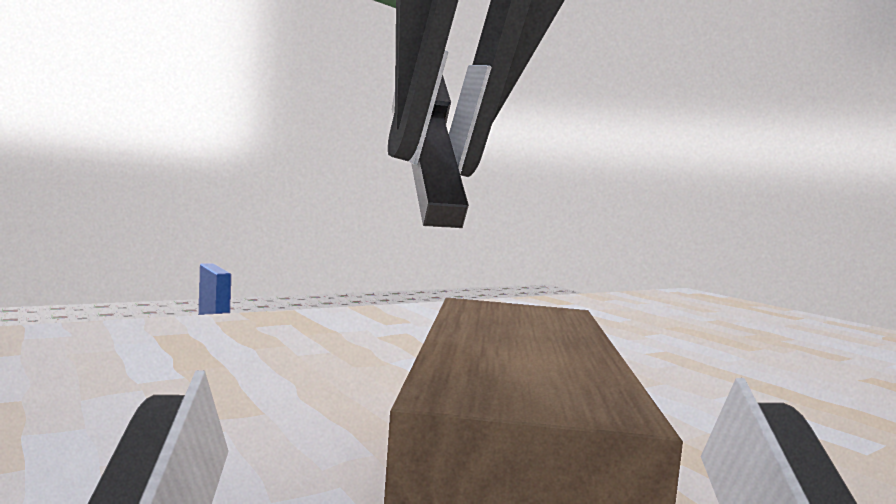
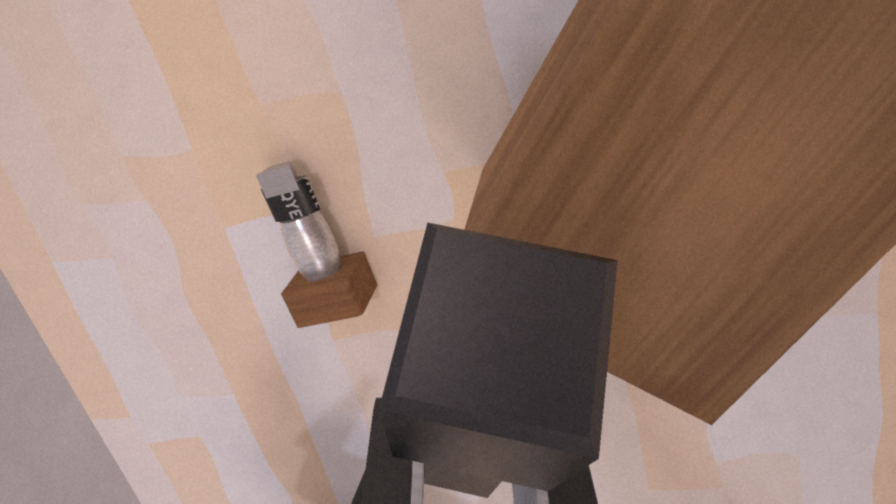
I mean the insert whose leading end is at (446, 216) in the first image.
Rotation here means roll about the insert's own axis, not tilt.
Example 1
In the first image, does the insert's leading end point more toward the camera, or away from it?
Toward

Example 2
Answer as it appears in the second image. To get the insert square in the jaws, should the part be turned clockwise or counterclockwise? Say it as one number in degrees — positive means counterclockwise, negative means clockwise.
11.6

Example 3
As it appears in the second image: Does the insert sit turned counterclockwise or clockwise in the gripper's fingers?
Clockwise

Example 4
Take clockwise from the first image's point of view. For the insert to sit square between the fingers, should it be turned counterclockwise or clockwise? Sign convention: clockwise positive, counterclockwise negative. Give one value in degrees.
11.6

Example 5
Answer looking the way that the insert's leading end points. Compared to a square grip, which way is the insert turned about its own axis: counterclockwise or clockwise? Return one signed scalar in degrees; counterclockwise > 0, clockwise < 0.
-11.6
